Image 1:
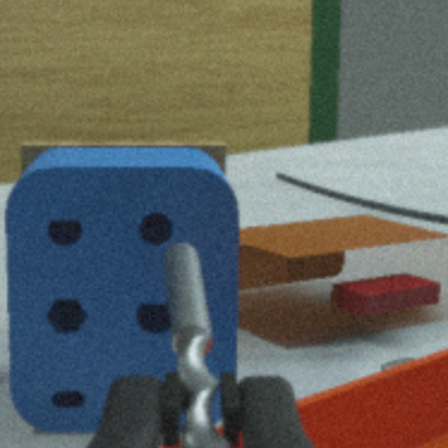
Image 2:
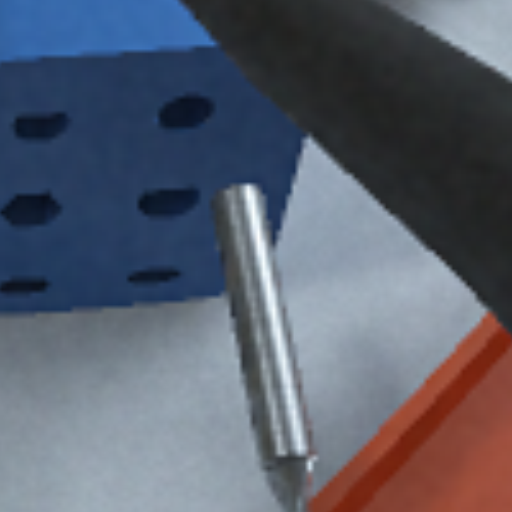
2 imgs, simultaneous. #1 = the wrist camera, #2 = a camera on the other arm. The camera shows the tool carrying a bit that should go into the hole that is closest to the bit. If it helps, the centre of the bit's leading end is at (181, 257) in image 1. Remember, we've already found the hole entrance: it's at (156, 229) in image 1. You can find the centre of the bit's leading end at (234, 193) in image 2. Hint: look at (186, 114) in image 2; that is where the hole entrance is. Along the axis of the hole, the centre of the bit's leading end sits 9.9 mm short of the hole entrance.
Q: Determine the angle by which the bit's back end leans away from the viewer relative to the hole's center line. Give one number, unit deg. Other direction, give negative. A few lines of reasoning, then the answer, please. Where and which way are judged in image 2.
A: If it were straight, the bit would be seen about 55° from end-on
It's seen about 65° from end-on
Its back end leans 65 - 55 = 10° away from the viewer, so its leading end points toward the viewer
So: 10
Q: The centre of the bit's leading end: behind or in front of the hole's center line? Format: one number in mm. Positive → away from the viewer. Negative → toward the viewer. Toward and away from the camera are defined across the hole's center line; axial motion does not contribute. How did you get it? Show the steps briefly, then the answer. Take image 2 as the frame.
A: Leading end at (234, 193), hole at (186, 114)
Gap along the axis ≈ 9.9 mm
Pushed straight in, it lands at (218, 128)
Its miss has a component of 21.9 px away from the viewer
Scale that way ≈ 5.07 px/mm
Offset = 21.9 / 5.07 = 4.3 mm
So: 4.3
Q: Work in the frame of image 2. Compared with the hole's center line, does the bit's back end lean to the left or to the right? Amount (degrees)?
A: 3° left
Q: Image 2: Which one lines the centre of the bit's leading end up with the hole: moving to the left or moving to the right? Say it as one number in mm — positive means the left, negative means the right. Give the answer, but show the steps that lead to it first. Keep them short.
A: Leading end at (234, 193), hole at (186, 114)
Gap along the axis ≈ 9.9 mm
Pushed straight in, it lands at (218, 128)
Its miss has a component of 27.4 px to the right
Scale that way ≈ 8.47 px/mm
Offset = 27.4 / 8.47 = 3.2 mm
So: 3.2
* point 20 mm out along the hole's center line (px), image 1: (158, 251)
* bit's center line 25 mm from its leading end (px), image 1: (189, 318)
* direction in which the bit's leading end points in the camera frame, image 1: [-0.07, -0.36, 0.93]
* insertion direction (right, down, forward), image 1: [-0.06, -0.19, 0.98]
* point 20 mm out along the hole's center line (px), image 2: (219, 250)
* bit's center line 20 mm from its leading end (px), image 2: (266, 349)
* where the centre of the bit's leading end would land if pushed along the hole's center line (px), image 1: (178, 246)
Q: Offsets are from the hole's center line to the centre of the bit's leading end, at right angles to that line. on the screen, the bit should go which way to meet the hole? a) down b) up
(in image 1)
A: b
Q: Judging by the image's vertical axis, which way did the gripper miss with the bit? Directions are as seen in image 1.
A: Down
